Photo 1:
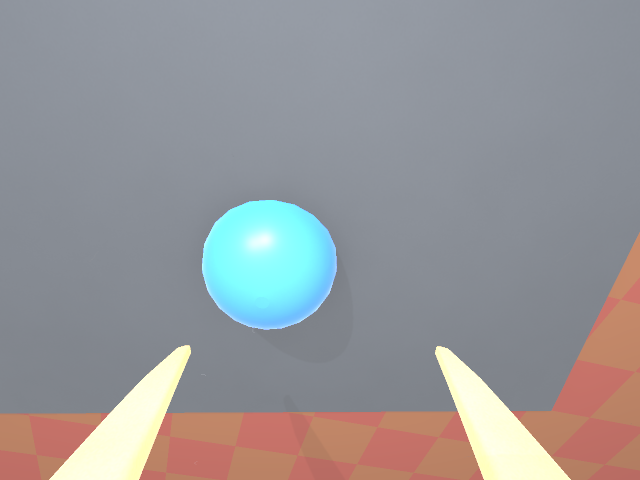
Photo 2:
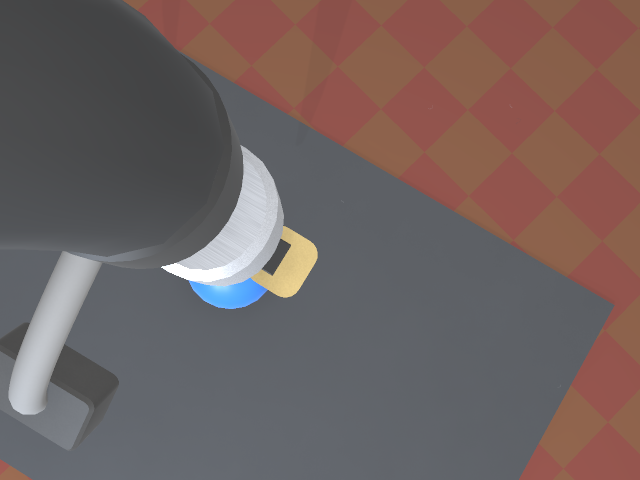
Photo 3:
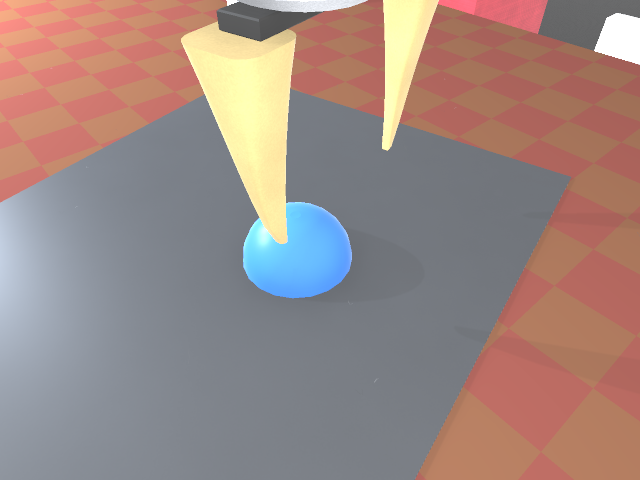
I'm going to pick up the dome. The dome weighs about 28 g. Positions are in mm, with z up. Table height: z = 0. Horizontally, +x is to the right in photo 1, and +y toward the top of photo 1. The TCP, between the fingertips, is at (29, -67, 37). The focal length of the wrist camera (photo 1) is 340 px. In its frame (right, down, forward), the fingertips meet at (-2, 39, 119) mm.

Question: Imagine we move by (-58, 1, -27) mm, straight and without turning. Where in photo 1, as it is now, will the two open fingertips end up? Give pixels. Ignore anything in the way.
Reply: (73, 300) and (279, 301)

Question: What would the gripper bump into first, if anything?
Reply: The dome

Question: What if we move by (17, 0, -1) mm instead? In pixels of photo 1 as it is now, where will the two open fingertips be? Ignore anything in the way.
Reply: (241, 346) and (483, 347)

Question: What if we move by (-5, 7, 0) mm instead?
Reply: (172, 333) and (425, 335)
